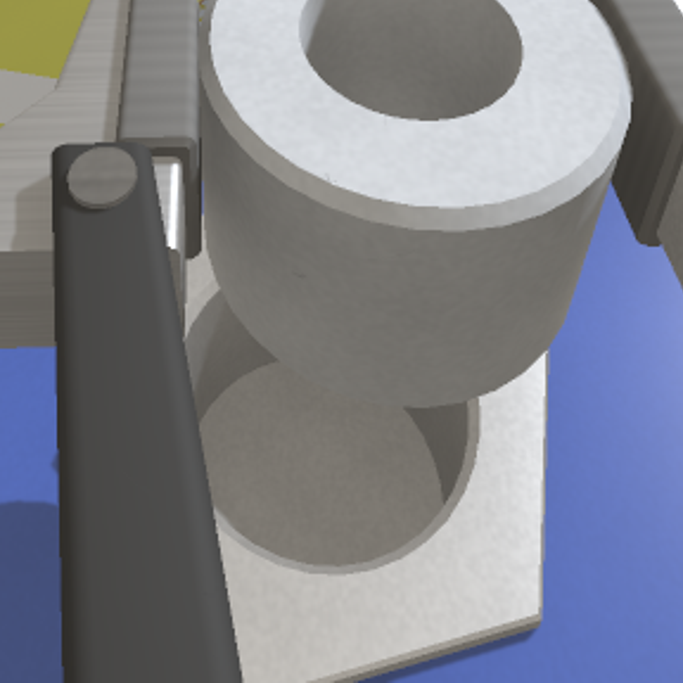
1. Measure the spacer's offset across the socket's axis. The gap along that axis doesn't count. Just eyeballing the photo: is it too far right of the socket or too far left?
It's too far right.

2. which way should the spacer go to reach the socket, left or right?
left

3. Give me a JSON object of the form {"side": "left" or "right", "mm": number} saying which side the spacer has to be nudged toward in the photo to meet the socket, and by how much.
{"side": "left", "mm": 5.1}

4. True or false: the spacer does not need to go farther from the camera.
False

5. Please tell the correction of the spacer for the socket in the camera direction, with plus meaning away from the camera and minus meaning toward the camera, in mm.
+2.2 mm
